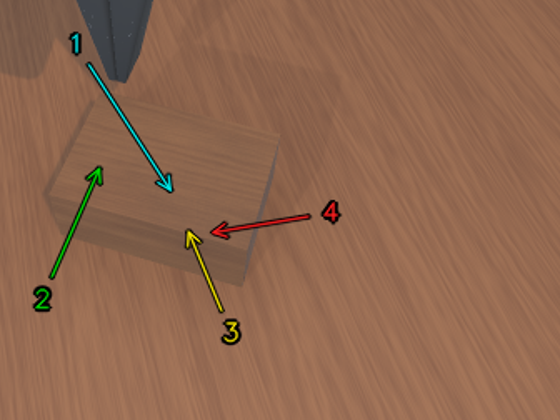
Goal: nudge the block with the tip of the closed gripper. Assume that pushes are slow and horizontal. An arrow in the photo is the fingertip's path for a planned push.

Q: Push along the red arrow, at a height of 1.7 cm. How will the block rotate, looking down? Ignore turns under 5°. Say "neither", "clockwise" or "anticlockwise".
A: clockwise
